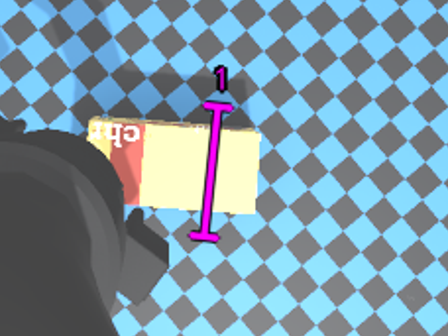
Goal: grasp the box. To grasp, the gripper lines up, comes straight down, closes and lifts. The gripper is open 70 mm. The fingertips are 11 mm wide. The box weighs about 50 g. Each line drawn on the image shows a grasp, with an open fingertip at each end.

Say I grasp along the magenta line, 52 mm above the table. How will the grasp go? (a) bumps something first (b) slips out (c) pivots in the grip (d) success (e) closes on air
e
